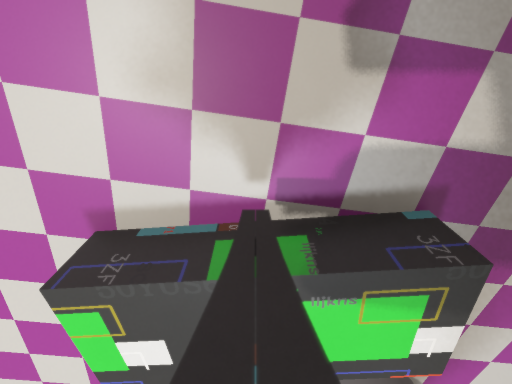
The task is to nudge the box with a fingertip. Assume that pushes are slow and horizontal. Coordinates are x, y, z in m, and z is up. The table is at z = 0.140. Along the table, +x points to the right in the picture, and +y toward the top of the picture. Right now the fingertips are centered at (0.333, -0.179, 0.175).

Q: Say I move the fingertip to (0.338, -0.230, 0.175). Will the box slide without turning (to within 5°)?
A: Yes

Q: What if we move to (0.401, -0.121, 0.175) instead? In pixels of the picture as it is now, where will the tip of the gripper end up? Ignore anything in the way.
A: (450, 85)

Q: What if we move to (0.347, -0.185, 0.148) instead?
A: (280, 204)
